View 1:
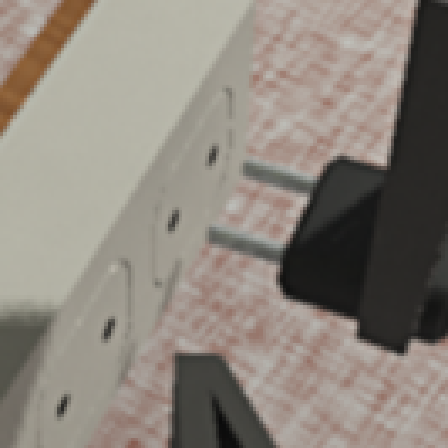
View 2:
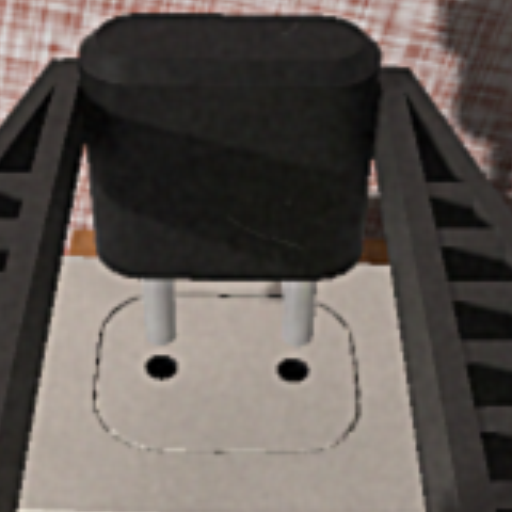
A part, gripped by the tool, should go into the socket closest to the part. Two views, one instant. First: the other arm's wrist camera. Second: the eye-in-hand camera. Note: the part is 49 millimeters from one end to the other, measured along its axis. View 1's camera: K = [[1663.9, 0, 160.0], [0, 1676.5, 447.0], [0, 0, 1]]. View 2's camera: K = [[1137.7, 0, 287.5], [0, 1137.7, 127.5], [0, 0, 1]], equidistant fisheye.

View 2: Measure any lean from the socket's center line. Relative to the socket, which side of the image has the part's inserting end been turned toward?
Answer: Right
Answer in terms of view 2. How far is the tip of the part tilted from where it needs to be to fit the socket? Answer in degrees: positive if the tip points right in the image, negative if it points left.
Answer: +2°
